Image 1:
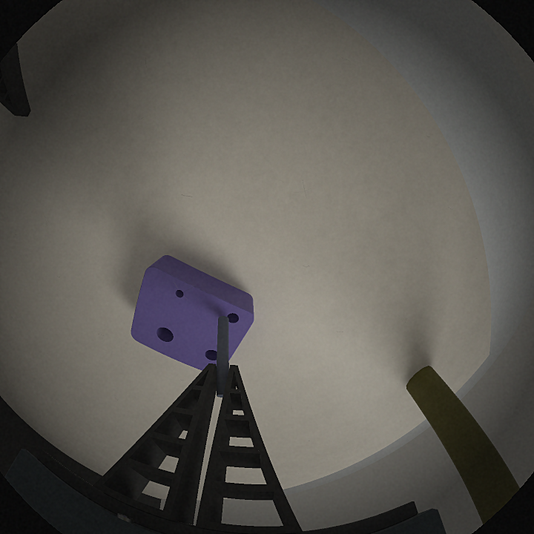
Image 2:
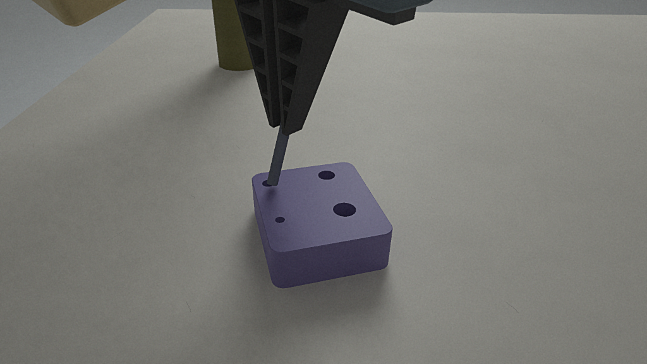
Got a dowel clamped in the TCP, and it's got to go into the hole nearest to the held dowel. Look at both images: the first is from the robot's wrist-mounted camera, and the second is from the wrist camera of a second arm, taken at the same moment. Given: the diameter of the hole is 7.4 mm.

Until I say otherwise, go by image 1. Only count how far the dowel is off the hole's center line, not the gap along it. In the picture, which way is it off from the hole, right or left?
left
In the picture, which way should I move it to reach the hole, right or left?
right
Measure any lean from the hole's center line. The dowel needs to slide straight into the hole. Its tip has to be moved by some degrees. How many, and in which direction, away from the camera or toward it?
20 degrees, away from the camera.
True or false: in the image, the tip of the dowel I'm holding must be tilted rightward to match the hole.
True
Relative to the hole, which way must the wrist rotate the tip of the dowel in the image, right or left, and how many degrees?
Right, 6 degrees
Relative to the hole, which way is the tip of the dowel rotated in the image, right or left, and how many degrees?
Left, 6 degrees
